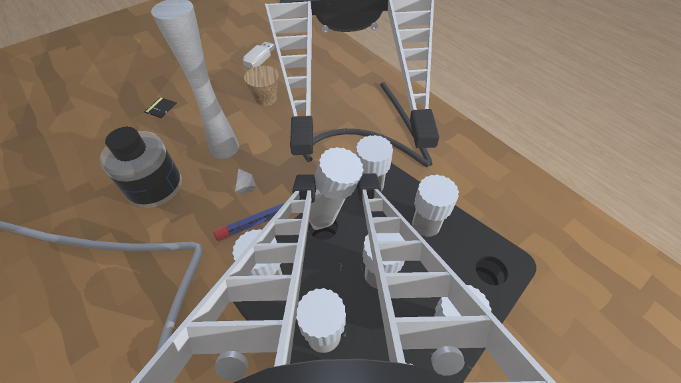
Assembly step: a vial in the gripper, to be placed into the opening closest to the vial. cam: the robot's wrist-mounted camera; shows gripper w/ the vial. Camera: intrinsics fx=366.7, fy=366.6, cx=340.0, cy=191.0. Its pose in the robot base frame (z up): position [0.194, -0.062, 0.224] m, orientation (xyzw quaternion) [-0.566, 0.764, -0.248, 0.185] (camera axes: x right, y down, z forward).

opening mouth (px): (323, 227)
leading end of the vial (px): (315, 226)
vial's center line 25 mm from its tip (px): (324, 205)
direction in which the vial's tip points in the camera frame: [-0.25, 0.54, 0.80]
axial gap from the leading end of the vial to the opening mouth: 1 mm
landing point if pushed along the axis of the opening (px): (316, 227)
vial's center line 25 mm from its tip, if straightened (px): (313, 203)

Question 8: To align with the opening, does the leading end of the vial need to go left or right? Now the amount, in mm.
4 mm right

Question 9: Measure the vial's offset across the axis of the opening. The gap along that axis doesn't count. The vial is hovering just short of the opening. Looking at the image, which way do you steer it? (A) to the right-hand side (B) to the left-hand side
A

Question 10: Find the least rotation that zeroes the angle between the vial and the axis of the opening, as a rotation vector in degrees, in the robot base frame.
[-13, 6, 0]

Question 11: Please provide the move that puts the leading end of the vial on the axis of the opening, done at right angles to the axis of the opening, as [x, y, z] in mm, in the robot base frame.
[-1.1, -4.3, 0.0]

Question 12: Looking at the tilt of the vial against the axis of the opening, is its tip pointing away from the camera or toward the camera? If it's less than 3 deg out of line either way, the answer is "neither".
away

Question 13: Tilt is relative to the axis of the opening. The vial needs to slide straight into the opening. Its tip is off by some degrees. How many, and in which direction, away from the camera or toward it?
4 degrees, away from the camera.

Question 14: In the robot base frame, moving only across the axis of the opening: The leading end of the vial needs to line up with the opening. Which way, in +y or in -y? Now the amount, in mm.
4 mm -y
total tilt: 15 deg
